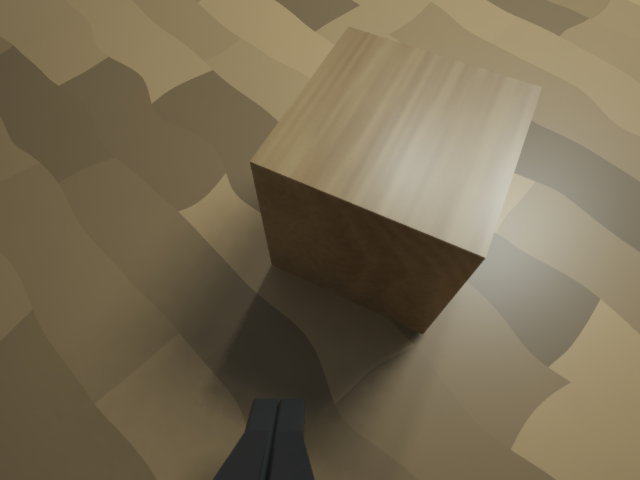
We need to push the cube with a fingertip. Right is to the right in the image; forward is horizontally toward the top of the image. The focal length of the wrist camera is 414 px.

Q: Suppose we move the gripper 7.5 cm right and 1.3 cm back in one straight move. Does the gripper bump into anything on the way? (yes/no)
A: no
